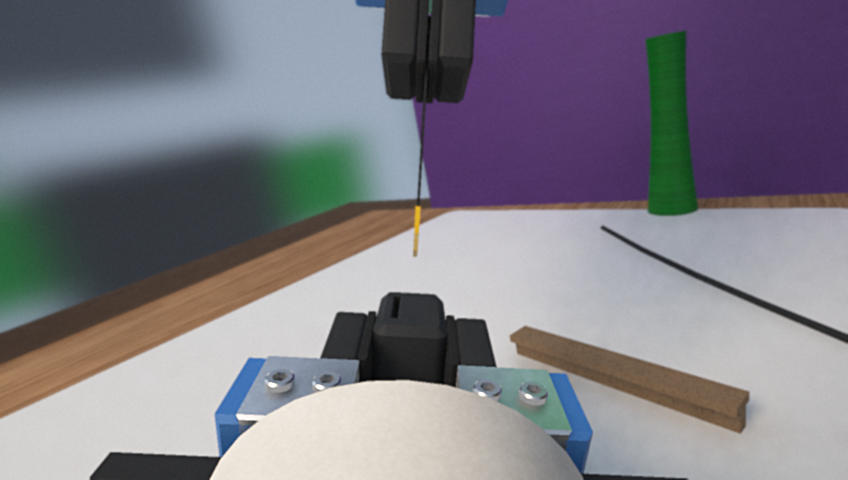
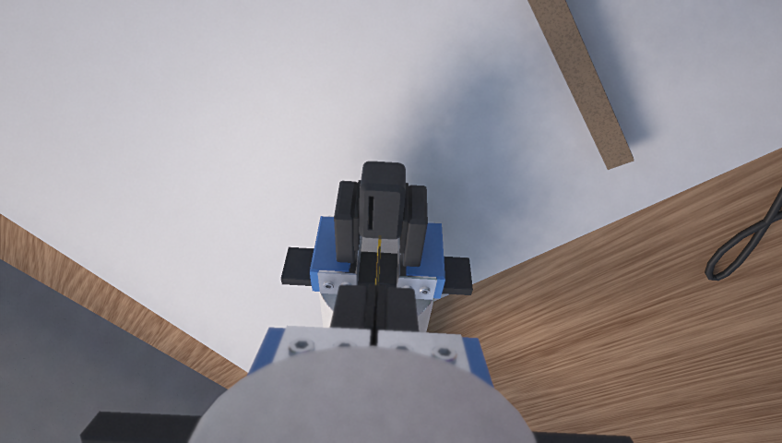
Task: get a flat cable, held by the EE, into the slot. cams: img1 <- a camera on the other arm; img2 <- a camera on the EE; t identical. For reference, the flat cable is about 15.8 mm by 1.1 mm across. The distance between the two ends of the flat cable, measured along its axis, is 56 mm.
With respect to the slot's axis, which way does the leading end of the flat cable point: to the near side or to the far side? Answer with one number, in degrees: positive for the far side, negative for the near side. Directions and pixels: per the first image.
-19.4
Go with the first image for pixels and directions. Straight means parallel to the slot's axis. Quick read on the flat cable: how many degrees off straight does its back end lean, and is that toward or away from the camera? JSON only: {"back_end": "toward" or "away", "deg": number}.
{"back_end": "away", "deg": 19.4}
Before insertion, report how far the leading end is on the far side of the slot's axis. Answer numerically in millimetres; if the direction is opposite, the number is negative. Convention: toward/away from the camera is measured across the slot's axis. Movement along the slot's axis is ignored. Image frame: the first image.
-6.8
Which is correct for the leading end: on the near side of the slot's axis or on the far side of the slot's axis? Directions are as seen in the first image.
Near side
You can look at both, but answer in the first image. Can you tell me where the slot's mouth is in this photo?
(396, 305)
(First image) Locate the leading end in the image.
(415, 254)
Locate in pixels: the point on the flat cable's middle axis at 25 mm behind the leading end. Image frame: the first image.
(421, 152)
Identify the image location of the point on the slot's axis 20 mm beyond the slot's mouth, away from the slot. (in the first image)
(399, 230)
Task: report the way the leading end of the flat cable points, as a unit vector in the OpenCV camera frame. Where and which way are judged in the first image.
[-0.06, 0.99, -0.12]
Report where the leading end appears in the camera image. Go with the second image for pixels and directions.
(378, 254)
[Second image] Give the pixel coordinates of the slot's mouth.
(370, 213)
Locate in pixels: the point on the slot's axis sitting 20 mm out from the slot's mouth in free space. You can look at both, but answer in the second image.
(367, 248)
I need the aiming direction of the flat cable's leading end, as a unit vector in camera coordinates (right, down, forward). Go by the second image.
[0.00, -0.35, 0.94]
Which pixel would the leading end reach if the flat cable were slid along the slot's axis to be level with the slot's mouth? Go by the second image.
(380, 227)
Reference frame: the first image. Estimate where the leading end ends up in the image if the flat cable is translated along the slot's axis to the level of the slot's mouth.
(411, 316)
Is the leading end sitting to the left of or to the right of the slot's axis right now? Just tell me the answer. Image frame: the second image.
Right
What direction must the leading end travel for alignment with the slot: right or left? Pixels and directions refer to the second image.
Left
